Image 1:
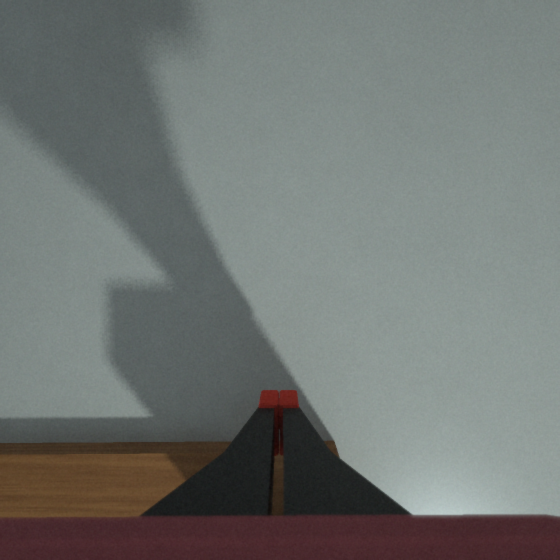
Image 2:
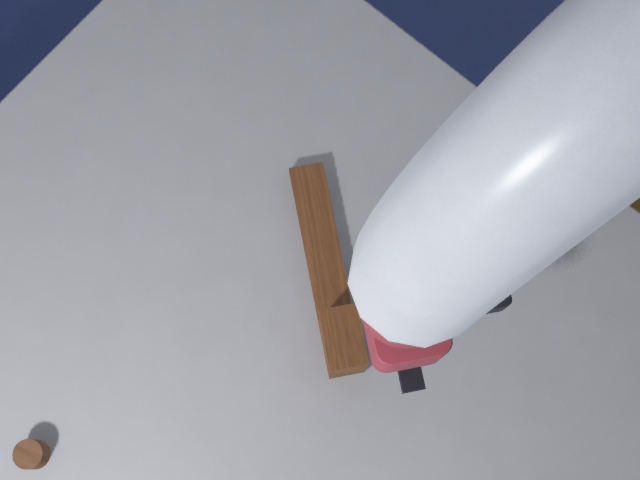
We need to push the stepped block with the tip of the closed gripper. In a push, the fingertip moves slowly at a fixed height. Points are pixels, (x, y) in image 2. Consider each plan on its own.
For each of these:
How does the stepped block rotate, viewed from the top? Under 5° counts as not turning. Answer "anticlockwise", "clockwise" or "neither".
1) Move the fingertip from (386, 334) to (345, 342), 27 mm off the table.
clockwise
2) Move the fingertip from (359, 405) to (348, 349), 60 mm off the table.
neither
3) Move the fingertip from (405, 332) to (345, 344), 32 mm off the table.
clockwise
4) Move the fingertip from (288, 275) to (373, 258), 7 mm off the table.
clockwise
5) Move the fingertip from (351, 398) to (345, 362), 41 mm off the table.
neither
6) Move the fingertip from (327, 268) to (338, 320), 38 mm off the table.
neither
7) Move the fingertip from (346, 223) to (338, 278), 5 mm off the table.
anticlockwise
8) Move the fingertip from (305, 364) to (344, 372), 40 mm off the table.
anticlockwise
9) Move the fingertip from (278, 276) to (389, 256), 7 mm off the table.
clockwise
